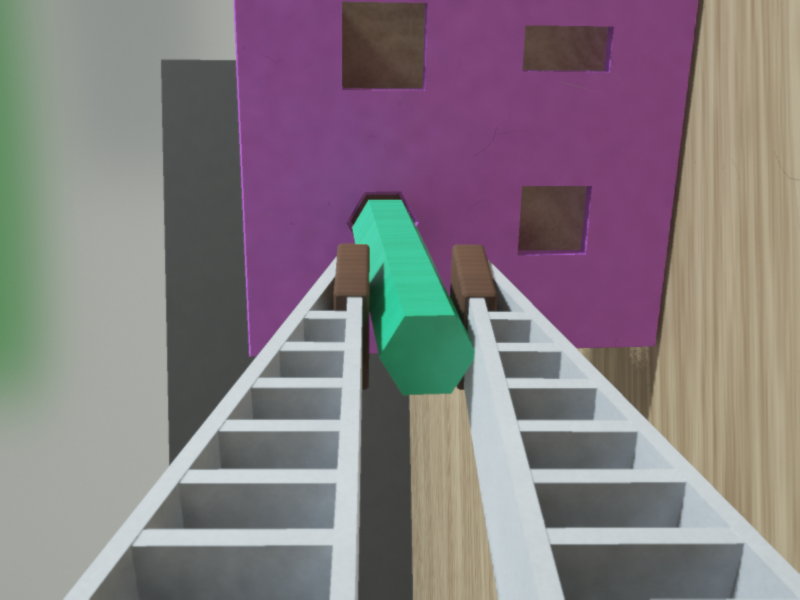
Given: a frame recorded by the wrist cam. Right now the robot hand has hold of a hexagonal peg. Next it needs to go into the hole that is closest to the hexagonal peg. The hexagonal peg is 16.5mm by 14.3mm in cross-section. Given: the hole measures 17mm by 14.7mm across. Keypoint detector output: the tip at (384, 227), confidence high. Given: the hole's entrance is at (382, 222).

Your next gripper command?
It's lined up and straight, so push it straight in.
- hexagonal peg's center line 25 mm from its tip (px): (394, 255)
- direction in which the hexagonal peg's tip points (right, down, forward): [-0.10, -0.34, 0.94]
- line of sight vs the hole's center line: 15°
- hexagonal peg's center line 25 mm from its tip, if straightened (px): (394, 255)
